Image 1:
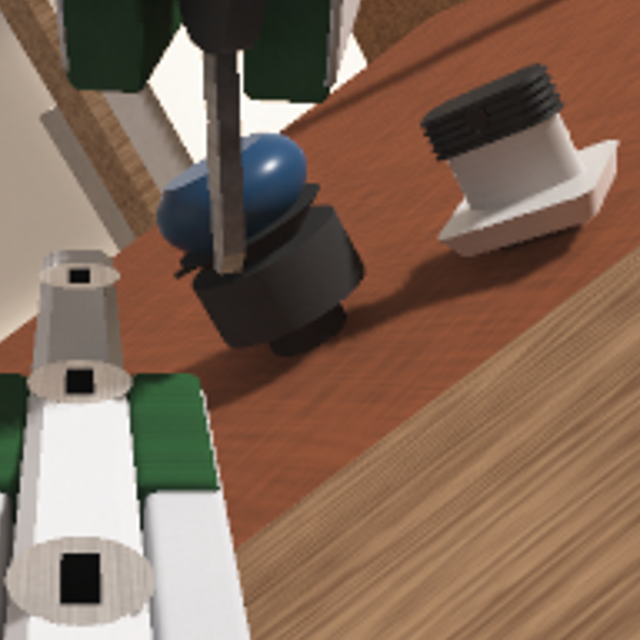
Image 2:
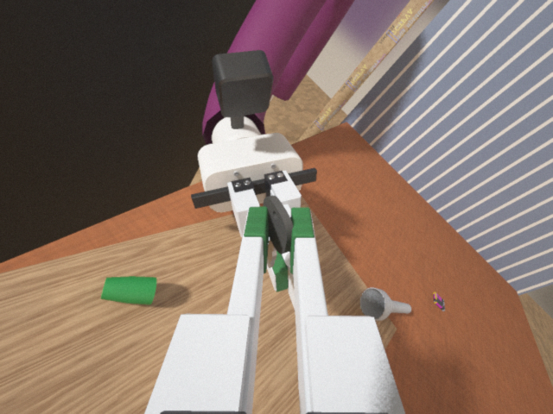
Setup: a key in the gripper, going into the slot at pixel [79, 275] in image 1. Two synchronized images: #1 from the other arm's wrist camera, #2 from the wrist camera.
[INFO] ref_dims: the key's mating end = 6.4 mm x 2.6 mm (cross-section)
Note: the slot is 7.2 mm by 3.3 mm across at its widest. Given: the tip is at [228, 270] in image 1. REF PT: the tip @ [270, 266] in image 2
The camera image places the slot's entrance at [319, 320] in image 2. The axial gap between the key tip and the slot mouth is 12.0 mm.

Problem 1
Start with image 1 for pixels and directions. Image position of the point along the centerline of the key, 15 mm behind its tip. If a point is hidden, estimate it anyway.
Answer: [222, 143]

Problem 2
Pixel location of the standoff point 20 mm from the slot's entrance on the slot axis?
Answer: [79, 144]

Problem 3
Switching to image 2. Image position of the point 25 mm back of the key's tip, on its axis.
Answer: [274, 240]

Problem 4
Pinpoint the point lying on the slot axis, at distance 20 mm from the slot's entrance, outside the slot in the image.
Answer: [324, 308]

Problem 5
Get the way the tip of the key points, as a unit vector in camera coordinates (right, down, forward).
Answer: [-0.11, 0.68, 0.72]

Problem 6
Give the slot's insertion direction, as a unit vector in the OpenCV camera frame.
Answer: [-0.02, 0.64, 0.77]

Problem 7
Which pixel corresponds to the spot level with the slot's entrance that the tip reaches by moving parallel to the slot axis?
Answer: [270, 275]

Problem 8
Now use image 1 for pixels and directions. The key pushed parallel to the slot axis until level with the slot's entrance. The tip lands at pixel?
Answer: [222, 363]

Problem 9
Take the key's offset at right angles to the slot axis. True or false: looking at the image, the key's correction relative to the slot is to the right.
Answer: False

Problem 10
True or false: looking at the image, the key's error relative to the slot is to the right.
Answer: True

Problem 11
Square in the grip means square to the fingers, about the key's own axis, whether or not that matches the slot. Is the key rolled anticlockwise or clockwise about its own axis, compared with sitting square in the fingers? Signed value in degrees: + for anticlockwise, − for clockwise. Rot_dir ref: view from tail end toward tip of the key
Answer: +27

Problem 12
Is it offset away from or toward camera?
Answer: Toward

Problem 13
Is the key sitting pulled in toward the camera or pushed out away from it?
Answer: Pulled in toward the camera, 32 mm.

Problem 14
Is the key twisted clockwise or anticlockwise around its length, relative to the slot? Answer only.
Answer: Anticlockwise

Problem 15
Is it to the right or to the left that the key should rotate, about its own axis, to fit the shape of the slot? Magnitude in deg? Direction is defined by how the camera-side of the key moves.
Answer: 7° left

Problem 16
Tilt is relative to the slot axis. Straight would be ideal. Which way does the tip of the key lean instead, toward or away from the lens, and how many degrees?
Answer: Away from the lens, 2°

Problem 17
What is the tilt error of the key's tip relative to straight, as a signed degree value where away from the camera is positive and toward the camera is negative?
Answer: +2°

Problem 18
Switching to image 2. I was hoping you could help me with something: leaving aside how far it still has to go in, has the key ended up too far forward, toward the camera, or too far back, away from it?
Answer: back

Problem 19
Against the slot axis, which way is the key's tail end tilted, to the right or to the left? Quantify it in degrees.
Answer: 4° right
